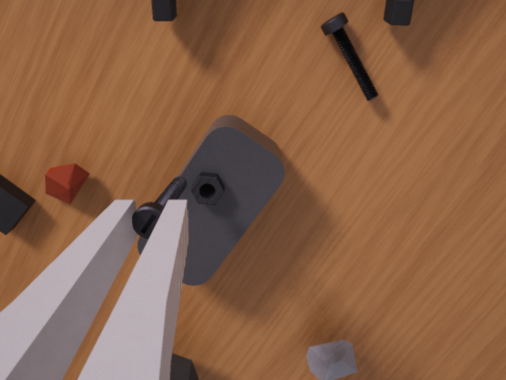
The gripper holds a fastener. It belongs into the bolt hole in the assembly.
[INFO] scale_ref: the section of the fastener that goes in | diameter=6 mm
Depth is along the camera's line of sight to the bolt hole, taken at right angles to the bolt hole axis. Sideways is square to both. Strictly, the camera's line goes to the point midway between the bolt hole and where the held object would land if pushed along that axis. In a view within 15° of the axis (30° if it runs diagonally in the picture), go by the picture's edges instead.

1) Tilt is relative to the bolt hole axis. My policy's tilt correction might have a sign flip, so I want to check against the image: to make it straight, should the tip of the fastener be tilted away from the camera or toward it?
The tip should be tilted away from the camera.
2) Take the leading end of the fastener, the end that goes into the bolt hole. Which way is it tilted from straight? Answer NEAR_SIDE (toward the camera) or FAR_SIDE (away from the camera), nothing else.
NEAR_SIDE
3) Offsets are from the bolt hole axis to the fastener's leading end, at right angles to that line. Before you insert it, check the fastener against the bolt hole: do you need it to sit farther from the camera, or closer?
Farther
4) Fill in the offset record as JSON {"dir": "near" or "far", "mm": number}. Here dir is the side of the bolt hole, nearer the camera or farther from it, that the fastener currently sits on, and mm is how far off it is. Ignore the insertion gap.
{"dir": "near", "mm": 3.7}
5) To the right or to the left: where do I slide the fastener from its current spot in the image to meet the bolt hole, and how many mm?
To the right, 11.5 mm
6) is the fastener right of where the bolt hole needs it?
no
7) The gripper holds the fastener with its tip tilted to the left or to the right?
The tip is tilted to the right.
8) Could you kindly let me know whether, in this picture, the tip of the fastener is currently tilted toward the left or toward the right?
The tip is tilted toward the right.
